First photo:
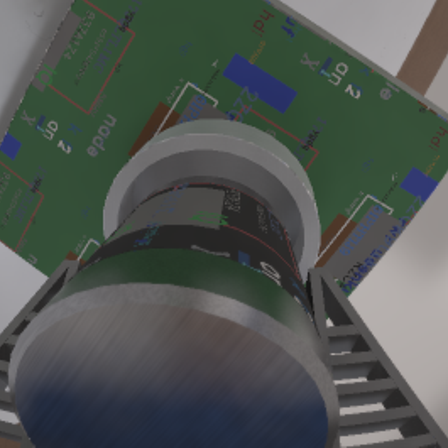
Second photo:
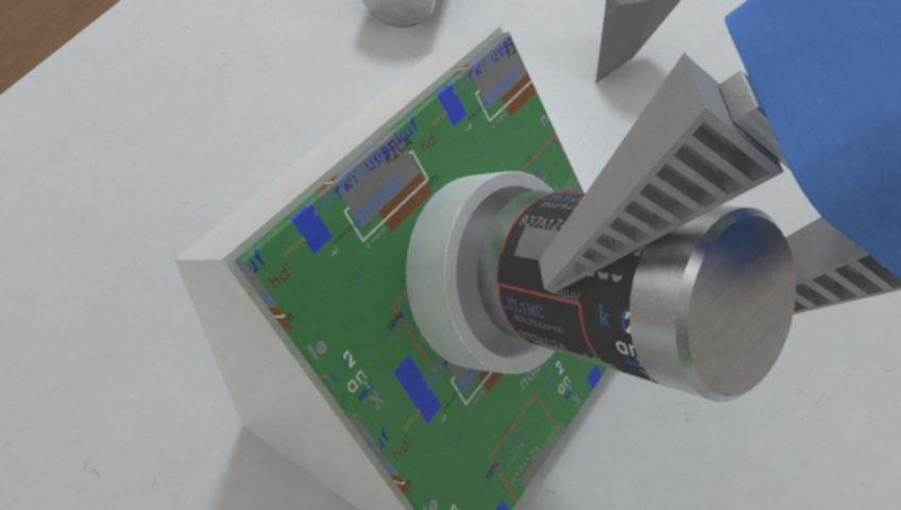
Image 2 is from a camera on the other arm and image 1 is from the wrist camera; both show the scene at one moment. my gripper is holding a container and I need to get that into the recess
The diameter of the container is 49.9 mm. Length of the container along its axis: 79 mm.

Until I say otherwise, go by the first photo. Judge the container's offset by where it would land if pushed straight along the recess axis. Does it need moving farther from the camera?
No.
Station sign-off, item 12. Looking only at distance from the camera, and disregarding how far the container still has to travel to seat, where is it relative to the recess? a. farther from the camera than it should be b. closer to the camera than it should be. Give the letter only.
a
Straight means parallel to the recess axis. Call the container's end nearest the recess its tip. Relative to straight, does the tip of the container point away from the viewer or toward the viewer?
away
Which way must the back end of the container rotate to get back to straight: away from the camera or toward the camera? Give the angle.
Away from the camera, 10°
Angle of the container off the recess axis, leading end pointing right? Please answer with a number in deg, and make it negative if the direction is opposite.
-1
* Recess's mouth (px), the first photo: (208, 239)
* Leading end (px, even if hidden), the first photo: (206, 254)
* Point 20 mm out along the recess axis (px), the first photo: (198, 272)
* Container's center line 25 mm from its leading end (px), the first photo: (198, 288)
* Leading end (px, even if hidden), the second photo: (532, 264)
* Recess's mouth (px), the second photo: (519, 272)
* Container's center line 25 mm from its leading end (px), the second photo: (587, 275)
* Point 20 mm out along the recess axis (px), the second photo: (566, 272)
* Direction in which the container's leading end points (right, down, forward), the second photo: [-0.59, -0.12, 0.80]
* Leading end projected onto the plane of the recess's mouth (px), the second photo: (521, 264)
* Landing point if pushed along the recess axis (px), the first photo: (208, 246)
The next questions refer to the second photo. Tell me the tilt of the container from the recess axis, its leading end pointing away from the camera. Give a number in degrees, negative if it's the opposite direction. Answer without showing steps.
6
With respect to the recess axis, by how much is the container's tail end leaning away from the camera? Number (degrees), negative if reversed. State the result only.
-6
